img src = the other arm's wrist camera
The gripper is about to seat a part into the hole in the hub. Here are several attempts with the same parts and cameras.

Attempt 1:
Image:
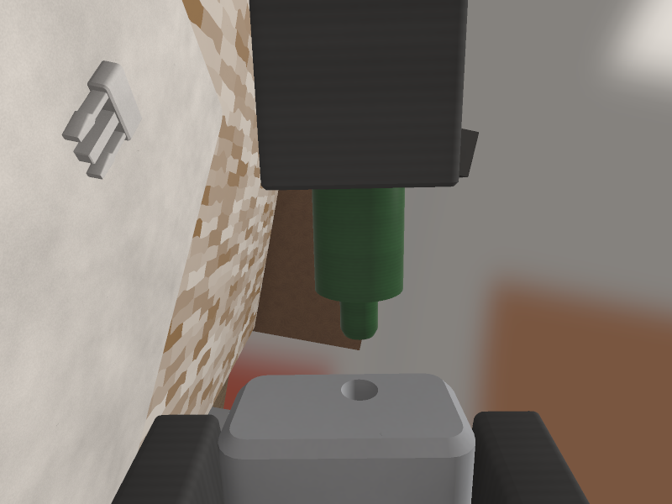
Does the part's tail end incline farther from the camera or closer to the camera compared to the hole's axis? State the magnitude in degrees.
0°
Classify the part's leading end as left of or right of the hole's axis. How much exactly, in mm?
0.0 mm
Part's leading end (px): (359,333)
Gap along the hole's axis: 10.8 mm

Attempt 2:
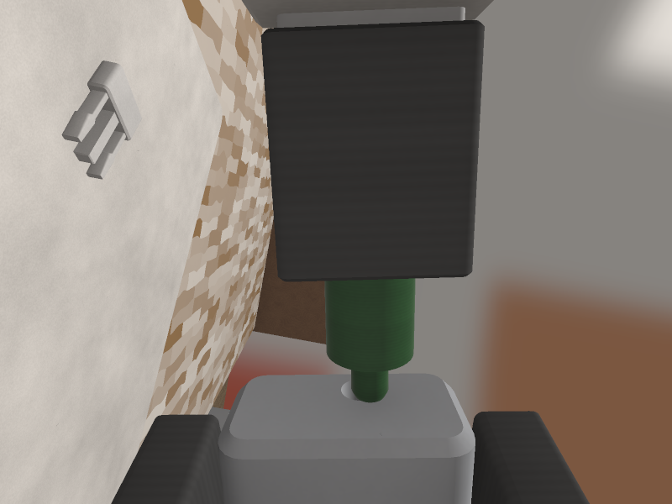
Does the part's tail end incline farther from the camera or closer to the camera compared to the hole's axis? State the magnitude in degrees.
0°
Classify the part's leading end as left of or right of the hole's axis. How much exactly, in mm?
Right, 1.7 mm
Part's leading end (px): (369,393)
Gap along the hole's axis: 0.4 mm

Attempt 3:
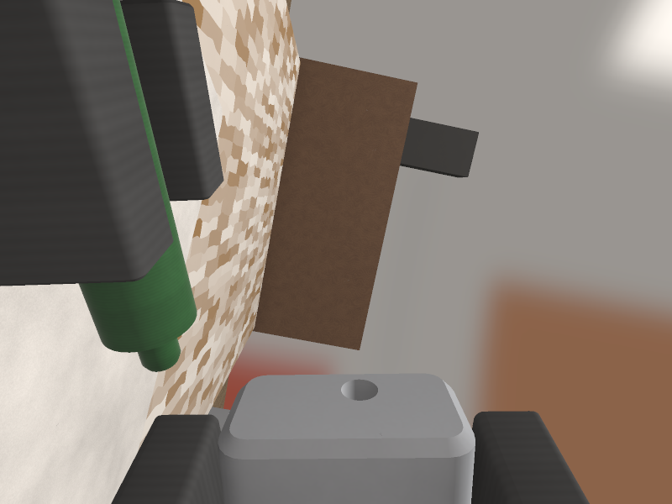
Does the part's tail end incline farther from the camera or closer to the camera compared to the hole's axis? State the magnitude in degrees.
Closer, 13°
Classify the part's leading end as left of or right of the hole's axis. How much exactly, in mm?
Left, 32.9 mm
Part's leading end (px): (162,360)
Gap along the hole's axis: 6.8 mm

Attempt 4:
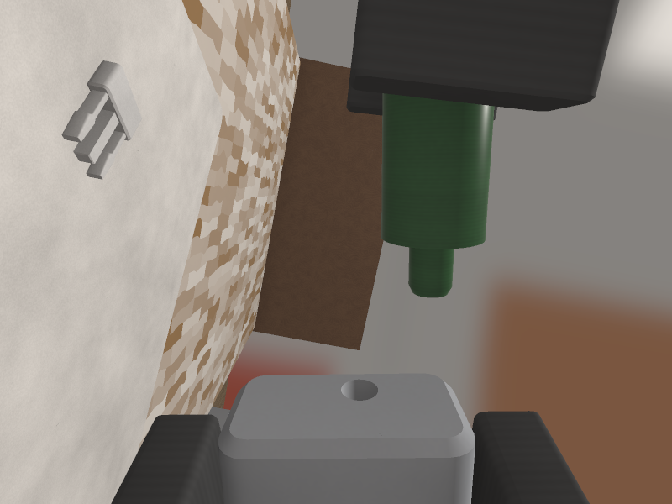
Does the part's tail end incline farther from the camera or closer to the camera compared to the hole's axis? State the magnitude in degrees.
0°
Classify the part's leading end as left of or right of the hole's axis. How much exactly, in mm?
Right, 11.0 mm
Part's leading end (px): (429,291)
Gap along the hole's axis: 20.2 mm
